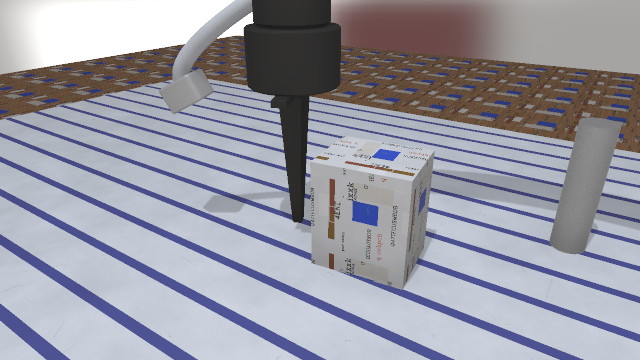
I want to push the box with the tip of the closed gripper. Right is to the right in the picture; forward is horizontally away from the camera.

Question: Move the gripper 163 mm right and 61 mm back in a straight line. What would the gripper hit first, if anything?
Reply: The box
